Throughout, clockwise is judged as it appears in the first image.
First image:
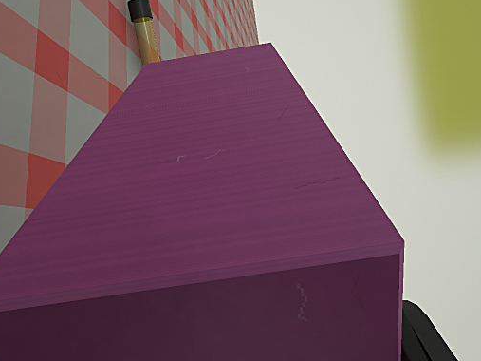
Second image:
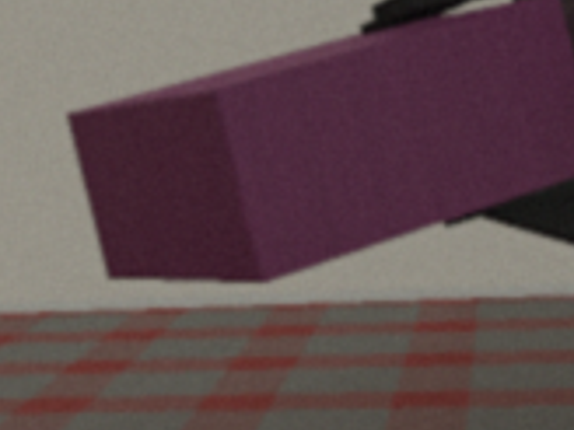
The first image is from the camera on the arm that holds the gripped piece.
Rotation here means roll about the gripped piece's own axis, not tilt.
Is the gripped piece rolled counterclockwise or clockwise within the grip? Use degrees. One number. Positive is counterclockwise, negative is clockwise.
9
